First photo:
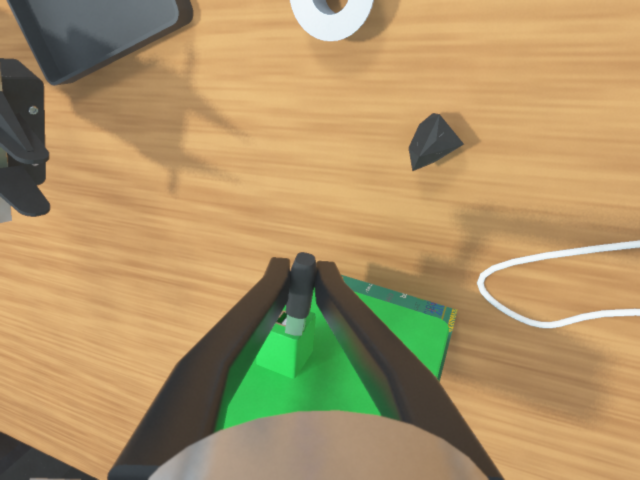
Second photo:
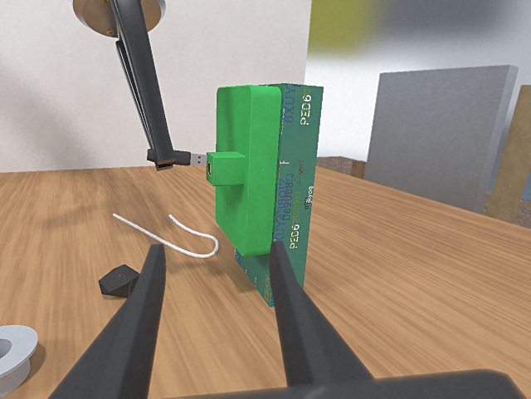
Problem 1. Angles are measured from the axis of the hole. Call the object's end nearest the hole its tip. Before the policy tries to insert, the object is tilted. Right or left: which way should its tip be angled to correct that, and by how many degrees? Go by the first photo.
Right, 3 degrees
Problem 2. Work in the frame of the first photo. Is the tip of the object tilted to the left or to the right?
The tip is tilted to the left.
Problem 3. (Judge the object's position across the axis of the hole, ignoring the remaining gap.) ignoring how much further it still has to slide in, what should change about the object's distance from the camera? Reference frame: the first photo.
make it farther
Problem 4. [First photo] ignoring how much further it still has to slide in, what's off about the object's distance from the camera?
it's too close
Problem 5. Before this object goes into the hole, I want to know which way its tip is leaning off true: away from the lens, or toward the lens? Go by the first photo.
Away from the lens
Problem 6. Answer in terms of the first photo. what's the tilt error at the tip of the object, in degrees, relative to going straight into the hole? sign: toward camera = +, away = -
-8°
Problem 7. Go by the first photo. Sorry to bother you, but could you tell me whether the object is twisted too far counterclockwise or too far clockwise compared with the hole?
Counterclockwise
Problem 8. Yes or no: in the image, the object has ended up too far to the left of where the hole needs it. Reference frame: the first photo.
No
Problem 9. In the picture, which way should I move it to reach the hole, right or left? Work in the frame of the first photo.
left
